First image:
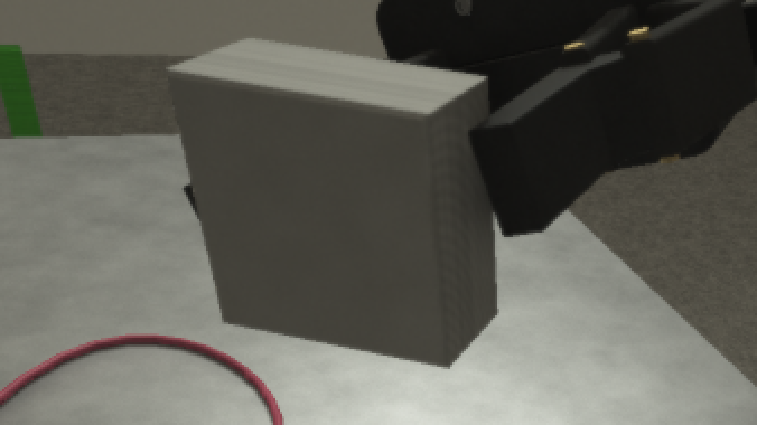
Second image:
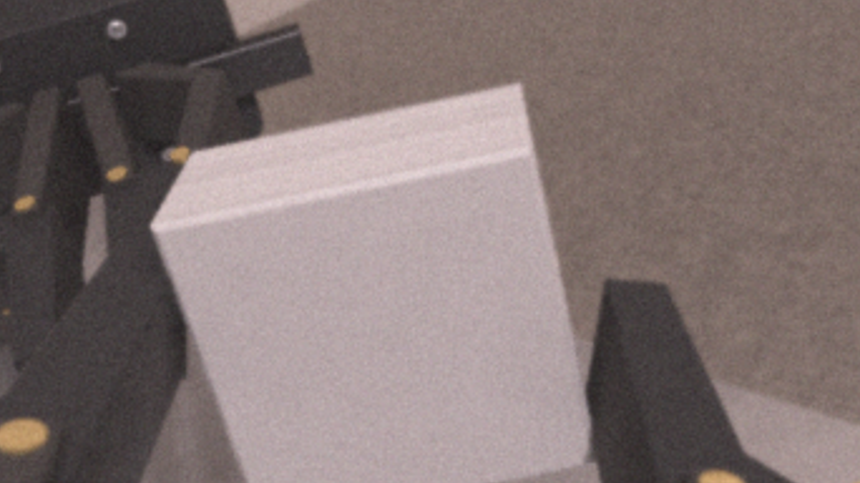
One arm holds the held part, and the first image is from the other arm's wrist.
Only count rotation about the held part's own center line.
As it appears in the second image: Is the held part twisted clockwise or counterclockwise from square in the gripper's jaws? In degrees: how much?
counterclockwise, 18.6°
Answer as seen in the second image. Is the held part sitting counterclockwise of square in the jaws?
yes
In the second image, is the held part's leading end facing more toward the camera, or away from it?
away
